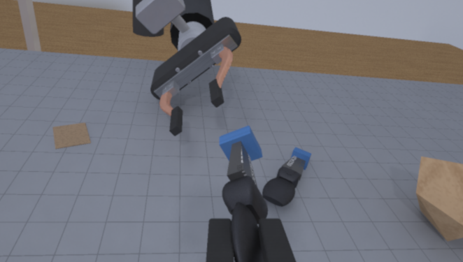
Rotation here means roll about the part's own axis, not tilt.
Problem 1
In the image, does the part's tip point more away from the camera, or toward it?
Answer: away
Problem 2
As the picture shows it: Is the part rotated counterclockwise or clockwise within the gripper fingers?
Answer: counterclockwise
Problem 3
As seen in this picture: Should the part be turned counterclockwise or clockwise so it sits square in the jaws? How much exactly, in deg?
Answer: clockwise, 25 deg
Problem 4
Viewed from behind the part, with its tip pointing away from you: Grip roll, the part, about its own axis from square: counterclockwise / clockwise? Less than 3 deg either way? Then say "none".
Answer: counterclockwise
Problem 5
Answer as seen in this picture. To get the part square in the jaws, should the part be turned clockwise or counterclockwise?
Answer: clockwise
